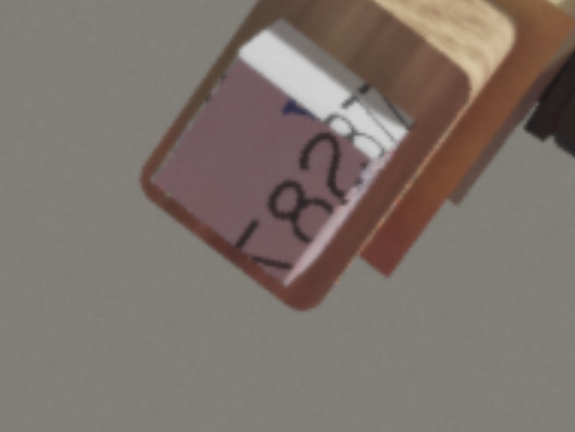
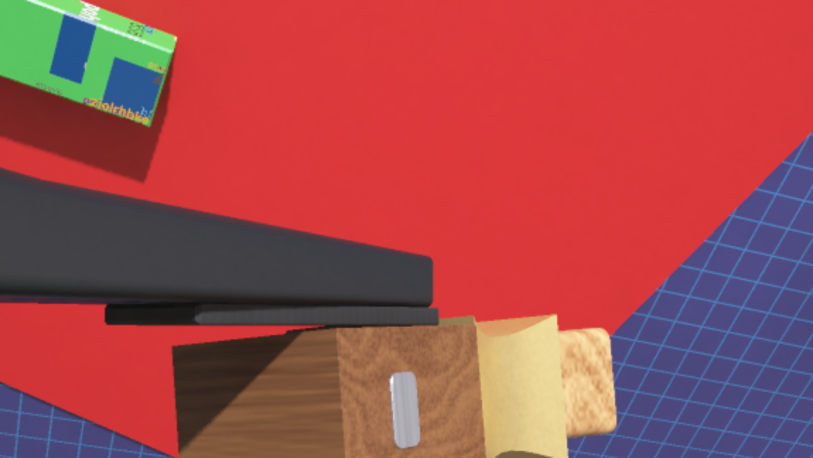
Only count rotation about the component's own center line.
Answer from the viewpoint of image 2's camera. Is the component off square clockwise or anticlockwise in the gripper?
anticlockwise
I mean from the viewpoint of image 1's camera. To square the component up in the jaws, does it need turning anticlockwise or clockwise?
anticlockwise
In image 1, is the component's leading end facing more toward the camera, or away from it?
toward
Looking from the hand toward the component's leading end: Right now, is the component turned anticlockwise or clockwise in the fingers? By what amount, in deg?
5° anticlockwise
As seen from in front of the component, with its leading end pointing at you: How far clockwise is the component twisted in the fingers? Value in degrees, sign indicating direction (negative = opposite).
+5
